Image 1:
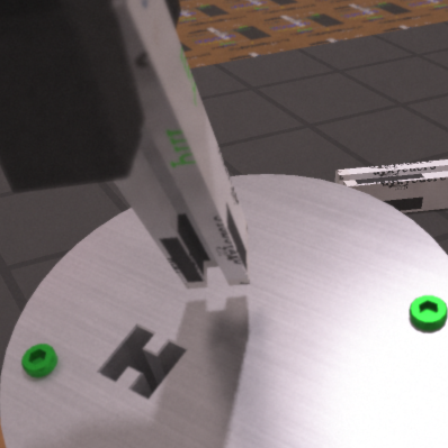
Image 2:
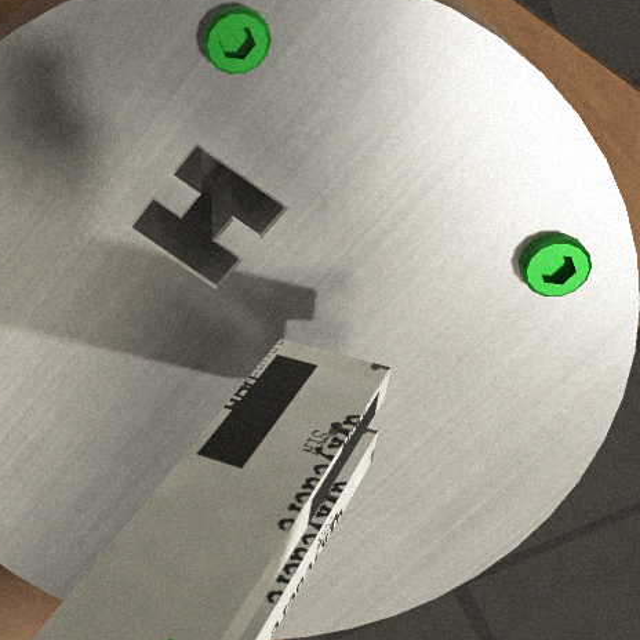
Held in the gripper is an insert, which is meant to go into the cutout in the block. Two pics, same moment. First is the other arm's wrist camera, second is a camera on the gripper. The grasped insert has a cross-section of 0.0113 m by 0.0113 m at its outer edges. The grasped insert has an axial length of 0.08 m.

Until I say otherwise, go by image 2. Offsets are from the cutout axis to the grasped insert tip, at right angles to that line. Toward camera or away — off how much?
17.7 mm away from the camera.
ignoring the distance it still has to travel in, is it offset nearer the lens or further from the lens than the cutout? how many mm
further from the lens, 17.7 mm
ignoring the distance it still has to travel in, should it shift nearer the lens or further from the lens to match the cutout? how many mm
nearer the lens, 17.7 mm
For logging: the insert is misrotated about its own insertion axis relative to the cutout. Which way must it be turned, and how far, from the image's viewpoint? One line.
clockwise 32 degrees
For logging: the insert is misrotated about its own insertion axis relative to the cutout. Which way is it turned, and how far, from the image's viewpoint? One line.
counterclockwise 32 degrees
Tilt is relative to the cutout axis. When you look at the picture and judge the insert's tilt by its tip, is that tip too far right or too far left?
The tip is too far right.
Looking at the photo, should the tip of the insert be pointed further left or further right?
It should be pointed further left.
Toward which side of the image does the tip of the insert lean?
Right
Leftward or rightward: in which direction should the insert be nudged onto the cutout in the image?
Leftward
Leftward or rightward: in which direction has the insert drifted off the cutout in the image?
Rightward
